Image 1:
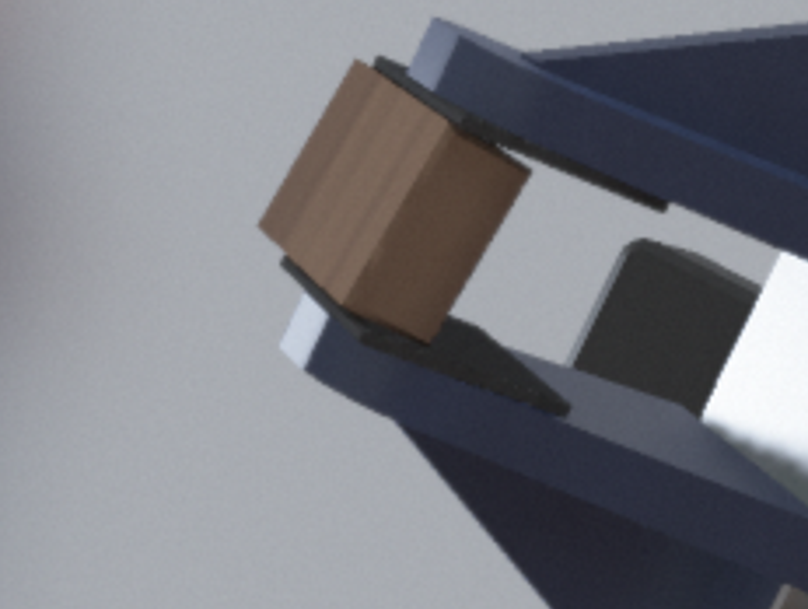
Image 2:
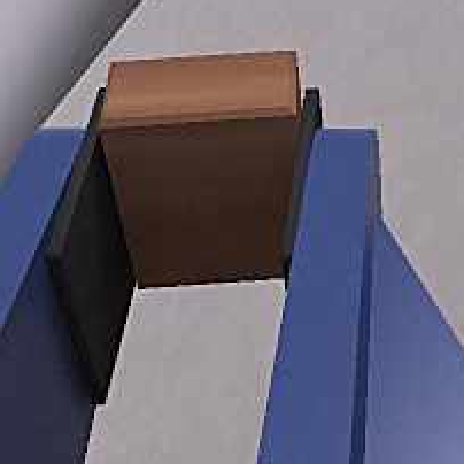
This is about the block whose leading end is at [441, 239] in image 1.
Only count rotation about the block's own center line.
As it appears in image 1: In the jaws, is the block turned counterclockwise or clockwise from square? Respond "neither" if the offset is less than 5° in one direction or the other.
Clockwise

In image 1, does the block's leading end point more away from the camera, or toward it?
Toward
